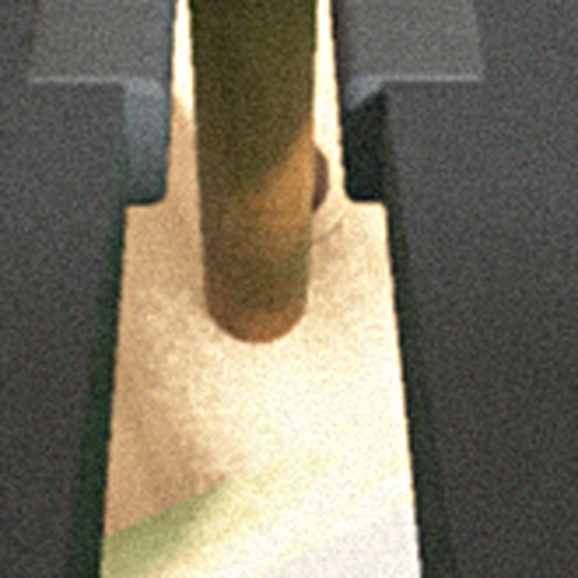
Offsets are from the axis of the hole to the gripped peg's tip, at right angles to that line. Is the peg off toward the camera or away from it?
toward

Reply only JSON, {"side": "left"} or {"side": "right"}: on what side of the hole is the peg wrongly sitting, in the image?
{"side": "left"}

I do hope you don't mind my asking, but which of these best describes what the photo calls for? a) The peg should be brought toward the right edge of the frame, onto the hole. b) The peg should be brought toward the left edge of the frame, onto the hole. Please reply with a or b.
a

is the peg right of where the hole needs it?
no
